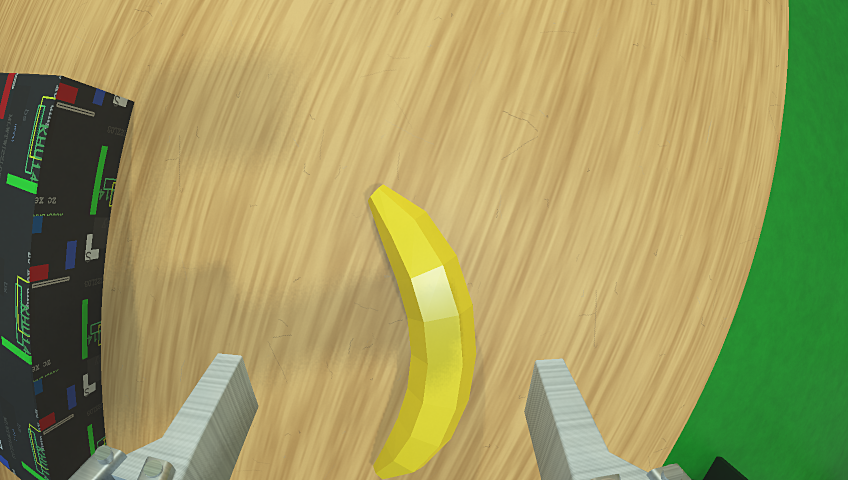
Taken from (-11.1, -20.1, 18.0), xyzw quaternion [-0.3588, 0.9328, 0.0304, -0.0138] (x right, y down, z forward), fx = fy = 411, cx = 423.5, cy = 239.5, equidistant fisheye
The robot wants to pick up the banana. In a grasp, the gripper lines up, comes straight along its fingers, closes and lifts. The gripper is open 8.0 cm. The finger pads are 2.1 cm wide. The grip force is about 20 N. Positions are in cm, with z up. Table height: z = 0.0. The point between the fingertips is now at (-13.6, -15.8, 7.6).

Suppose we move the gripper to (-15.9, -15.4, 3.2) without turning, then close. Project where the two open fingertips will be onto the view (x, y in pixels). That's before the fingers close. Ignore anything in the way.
(331, 385) and (533, 384)

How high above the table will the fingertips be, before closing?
3.2 cm

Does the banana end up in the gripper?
No
